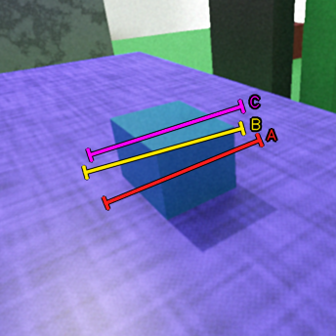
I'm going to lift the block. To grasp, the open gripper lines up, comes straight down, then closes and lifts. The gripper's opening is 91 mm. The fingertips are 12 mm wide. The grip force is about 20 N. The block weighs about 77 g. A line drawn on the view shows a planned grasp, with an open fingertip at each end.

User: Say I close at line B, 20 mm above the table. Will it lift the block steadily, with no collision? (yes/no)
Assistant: yes
